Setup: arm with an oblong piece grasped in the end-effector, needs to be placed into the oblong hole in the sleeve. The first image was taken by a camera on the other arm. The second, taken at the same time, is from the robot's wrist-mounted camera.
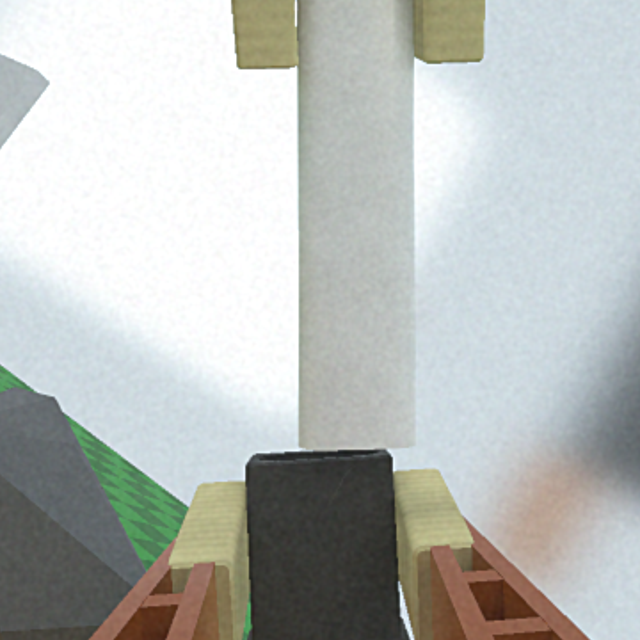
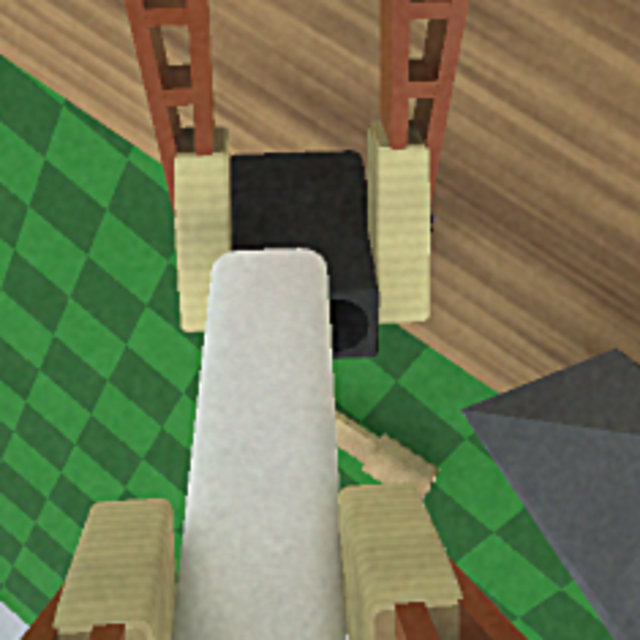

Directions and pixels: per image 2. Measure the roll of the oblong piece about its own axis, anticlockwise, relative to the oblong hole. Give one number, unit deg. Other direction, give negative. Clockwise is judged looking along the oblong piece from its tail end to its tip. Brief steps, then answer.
Across its tip, its midline runs from (212, 275) to (326, 270)
Matched to the oblong hole, that would run from (212, 274) to (326, 272)
So it's rolled about 2° anticlockwise
Answer: 2
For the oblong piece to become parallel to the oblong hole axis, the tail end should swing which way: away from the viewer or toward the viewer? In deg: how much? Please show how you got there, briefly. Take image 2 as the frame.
If it were straight, the oblong piece would be seen about 35° from end-on
It's seen about 32° from end-on
Its tail end leans 35 - 32 = 3° toward the viewer, so its tip points away from the viewer
Answer: away, 3°
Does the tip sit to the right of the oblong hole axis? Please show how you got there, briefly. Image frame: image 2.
Tip at (269, 273), oblong hole at (307, 328)
Gap along the axis ≈ 2.6 mm
Pushed straight in, it lands at (268, 263)
Its miss has a component of 33.7 px to the left
Scale that way ≈ 6.3 px/mm
Offset = 33.7 / 6.3 = 5.3 mm
Answer: no
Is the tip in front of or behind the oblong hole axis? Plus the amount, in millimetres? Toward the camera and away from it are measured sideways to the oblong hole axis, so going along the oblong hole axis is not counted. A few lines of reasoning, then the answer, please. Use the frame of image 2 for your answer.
Image 2: tip at (269, 273), oblong hole at (307, 328)
Image 1: tip at (357, 444), oblong hole at (318, 454)
Let g be the gap along the axis, d the offset away from image 2's camera, and s the offset to the right in image 2
s ≈ -5.3 mm
In image 2 it looks -8.9 mm out along the axis: 0.61 g + 0.79 d + 0.02 s = -8.9
In image 1 it looks 1.0 mm out along the axis: 0.99 g + 0.12 d = 1.0
Solving: g = 2.6 mm, d = -13.1 mm
Answer: in front, 13.1 mm
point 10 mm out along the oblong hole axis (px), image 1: (316, 393)
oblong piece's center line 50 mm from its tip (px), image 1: (355, 113)
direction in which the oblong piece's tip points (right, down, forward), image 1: [0.01, 1.00, -0.02]
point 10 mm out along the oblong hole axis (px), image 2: (310, 367)
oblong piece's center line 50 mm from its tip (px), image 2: (263, 498)
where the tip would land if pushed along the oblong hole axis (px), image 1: (358, 462)
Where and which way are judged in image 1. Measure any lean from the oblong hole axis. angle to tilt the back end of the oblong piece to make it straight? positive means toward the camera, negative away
-3°
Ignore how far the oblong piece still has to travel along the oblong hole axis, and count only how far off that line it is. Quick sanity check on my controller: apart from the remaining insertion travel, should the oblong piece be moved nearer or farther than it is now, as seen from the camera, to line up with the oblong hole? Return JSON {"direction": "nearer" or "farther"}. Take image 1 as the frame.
{"direction": "farther"}
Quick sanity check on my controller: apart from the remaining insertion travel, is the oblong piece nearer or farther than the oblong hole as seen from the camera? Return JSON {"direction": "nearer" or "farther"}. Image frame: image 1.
{"direction": "nearer"}
